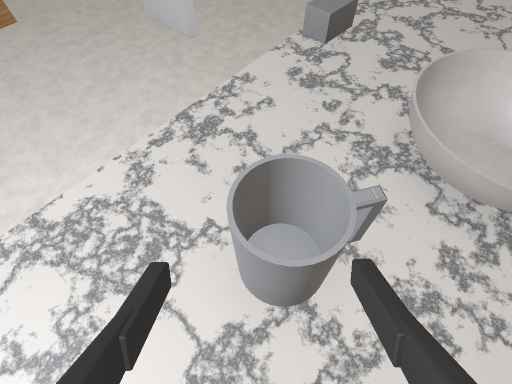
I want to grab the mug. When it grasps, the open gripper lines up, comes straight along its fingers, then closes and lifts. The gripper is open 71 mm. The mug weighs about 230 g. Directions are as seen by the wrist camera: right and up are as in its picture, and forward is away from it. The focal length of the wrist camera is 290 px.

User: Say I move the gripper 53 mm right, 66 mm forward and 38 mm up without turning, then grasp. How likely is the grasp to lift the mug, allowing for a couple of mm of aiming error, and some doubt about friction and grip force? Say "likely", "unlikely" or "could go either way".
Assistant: could go either way

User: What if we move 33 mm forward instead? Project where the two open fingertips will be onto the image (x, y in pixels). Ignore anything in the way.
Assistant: (189, 256) and (329, 253)

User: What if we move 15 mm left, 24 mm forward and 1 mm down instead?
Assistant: (153, 262) and (302, 260)
